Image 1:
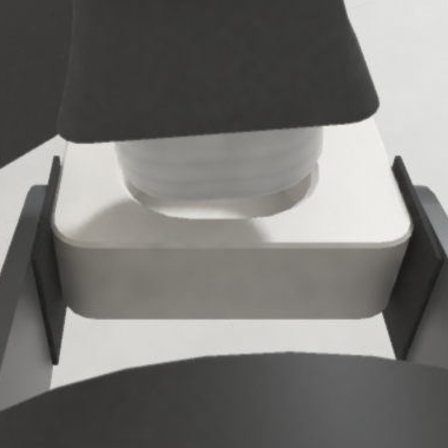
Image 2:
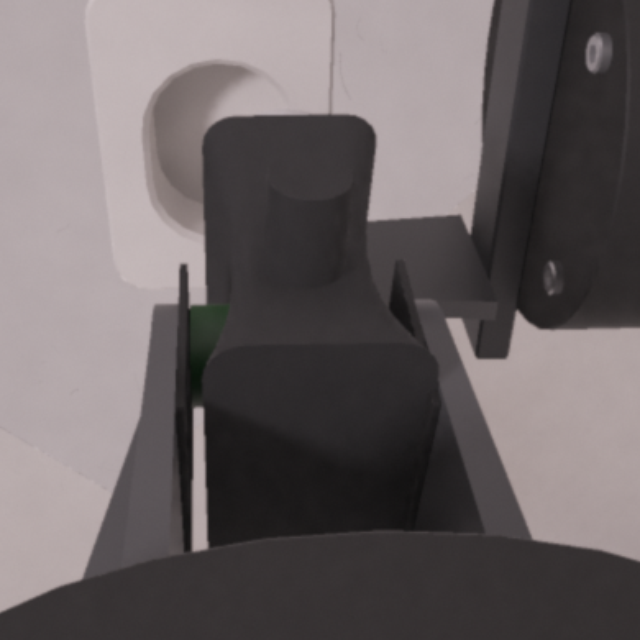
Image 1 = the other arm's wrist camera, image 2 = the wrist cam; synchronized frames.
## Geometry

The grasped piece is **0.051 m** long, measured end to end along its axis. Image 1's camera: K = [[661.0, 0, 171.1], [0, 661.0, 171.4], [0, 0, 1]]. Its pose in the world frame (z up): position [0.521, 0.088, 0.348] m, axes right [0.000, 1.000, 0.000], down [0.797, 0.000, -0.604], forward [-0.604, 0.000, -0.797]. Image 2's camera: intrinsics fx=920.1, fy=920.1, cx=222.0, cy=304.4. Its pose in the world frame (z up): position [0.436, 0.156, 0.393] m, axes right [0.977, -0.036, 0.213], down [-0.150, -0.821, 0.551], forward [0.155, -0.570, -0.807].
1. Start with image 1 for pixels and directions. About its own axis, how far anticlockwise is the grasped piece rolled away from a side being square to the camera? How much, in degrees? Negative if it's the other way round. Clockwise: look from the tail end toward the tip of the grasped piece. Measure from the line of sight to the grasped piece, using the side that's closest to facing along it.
-2
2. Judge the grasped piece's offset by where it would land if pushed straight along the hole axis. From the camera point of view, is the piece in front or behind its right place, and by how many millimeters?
In front, 8.3 mm
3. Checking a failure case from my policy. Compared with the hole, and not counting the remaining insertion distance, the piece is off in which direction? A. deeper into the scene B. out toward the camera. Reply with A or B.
B
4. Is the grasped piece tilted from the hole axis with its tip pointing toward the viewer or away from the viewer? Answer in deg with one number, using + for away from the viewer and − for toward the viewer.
+1
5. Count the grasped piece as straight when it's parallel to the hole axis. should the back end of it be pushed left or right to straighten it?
right
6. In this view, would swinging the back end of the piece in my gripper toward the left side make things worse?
Yes
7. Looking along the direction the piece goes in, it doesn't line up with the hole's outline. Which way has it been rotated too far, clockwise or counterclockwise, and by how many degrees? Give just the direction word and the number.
clockwise 2
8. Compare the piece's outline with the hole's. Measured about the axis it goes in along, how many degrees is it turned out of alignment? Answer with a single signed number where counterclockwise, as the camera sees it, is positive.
-2 degrees
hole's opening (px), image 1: [216, 164]
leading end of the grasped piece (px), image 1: [219, 151]
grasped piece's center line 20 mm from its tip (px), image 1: [207, 14]
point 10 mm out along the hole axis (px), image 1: [220, 110]
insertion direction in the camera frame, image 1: [0.00, 0.76, 0.65]
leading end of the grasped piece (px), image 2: [279, 188]
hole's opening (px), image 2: [220, 158]
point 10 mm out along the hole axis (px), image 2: [221, 189]
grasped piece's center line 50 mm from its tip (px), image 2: [311, 470]
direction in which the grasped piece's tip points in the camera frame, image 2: [-0.02, -0.66, 0.75]
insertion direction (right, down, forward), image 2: [0.00, -0.57, 0.82]
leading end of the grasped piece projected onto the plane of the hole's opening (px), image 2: [276, 159]
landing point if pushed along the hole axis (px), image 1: [216, 202]
